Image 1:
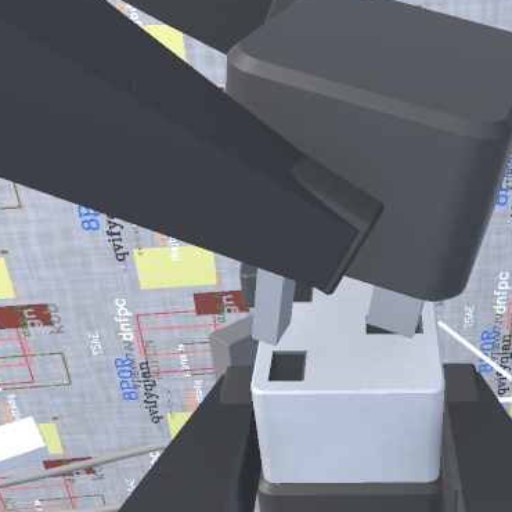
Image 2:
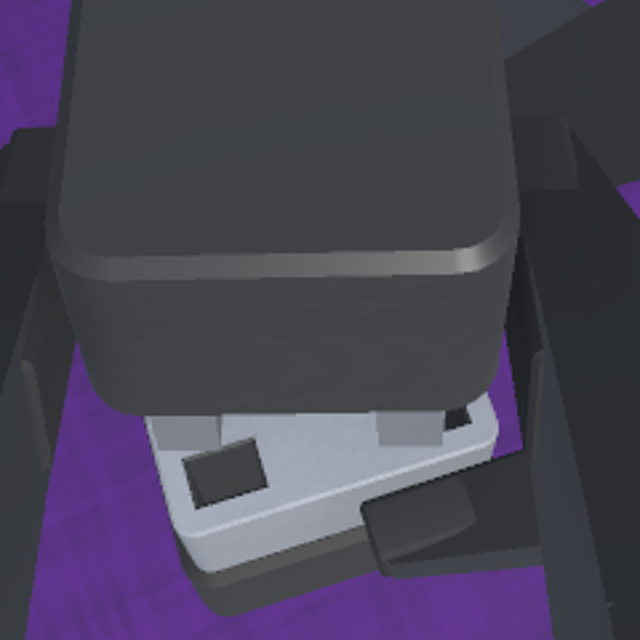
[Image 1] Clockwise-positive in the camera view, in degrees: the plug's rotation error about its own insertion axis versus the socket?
16°

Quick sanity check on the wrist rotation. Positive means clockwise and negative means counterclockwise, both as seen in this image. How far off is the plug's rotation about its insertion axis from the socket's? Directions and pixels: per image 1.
16°

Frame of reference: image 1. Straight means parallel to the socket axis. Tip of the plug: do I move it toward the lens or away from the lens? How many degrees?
Toward the lens, 4°

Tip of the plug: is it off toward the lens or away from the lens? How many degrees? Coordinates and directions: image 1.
Away from the lens, 4°

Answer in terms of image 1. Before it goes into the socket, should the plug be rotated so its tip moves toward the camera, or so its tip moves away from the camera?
It should be rotated so its tip moves toward the camera.

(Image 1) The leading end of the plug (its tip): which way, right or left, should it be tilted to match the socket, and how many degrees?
Right, 10°

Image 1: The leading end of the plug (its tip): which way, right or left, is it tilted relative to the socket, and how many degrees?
Left, 10°

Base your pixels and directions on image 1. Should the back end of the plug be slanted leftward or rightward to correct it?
It should be slanted leftward.
